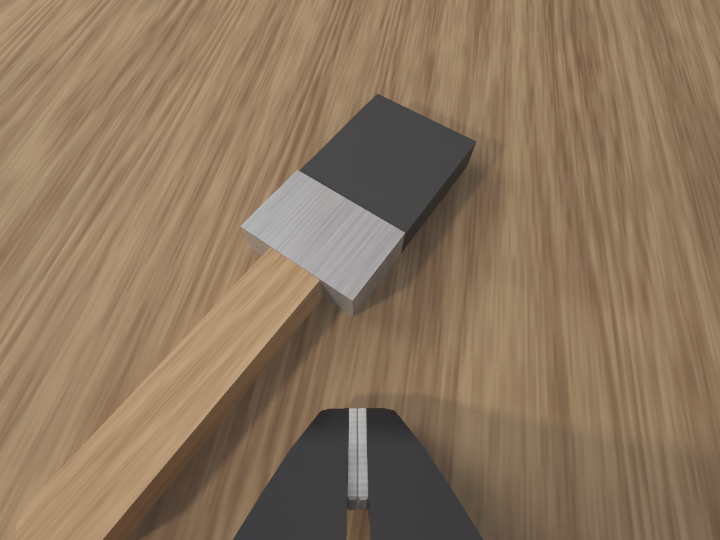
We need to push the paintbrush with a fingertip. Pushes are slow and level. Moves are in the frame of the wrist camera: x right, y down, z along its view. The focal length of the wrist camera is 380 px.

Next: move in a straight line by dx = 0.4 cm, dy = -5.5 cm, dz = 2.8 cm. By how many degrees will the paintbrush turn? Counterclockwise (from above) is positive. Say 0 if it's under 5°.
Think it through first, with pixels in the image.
The push goes from [357, 413] to [372, 212].
In the image, it goes mostly up.
The center of mass is at [309, 258].
The push's line passes right of the center of mass.
Pushing up, right of the center of mass, turns it counterclockwise.
Answer: 17
